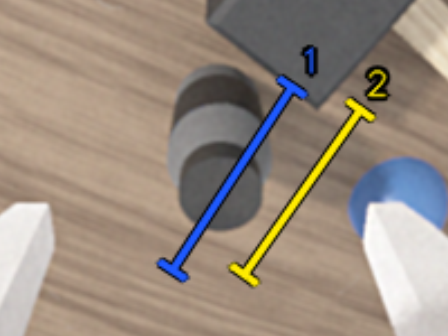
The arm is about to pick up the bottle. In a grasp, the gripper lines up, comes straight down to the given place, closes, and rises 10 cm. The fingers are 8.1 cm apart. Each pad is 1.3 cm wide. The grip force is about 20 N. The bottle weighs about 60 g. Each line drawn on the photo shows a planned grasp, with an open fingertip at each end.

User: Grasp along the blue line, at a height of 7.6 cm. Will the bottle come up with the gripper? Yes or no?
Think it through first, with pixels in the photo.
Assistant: Open fingertips: (172, 270) and (292, 87)
Way in: clear.
The fingers overlap it by 0.7 cm from their tips.
Width at the pads: 2.7 cm
Once gripped, the pads press on it head-on.
Weight: about 60 g
Center of mass: (218, 138), 0.3 cm horizontally from the middle of where it's gripped
The pads can hold that.
Answer: Yes
